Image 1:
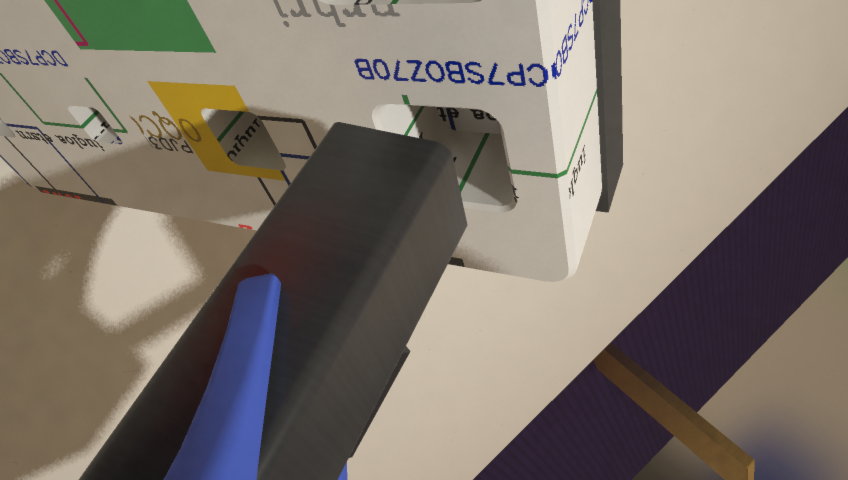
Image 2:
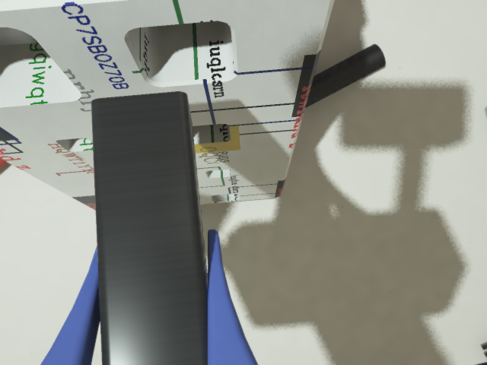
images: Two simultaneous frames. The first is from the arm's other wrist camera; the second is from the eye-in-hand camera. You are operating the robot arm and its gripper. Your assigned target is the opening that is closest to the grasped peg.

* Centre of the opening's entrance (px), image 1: (445, 160)
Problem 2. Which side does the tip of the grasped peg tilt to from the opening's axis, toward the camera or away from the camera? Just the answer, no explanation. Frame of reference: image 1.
Toward
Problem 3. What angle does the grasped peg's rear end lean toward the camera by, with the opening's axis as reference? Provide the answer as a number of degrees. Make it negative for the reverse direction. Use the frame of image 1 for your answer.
-4.3
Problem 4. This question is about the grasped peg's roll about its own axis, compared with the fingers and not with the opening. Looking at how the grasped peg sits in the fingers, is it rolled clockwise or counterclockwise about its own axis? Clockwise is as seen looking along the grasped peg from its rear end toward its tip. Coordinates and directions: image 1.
Clockwise
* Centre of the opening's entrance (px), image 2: (186, 58)
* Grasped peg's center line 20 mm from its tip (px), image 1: (347, 266)
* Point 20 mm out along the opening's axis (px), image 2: (188, 124)
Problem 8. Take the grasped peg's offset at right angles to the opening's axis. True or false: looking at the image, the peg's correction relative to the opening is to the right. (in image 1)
True
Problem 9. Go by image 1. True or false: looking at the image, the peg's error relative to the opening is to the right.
False
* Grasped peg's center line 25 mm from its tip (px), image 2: (153, 207)
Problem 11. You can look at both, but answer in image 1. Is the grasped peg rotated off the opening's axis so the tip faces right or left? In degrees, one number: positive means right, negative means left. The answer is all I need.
1.4
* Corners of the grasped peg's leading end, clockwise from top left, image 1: (328, 119), (449, 144), (469, 232), (363, 204)
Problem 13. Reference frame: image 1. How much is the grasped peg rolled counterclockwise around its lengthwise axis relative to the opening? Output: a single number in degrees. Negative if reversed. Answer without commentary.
-4.8
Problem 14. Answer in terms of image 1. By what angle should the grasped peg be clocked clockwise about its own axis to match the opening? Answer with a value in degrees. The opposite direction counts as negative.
-4.8
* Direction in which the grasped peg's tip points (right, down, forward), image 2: [-0.12, -0.97, 0.22]
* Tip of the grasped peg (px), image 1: (401, 178)
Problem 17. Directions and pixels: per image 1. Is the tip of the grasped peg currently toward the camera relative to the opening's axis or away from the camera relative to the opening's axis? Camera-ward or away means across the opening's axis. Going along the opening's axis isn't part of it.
Toward
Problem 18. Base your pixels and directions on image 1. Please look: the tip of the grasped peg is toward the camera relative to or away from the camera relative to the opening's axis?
Toward
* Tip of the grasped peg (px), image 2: (146, 114)
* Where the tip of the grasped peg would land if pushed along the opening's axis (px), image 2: (146, 60)
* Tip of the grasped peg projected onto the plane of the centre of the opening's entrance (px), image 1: (435, 118)
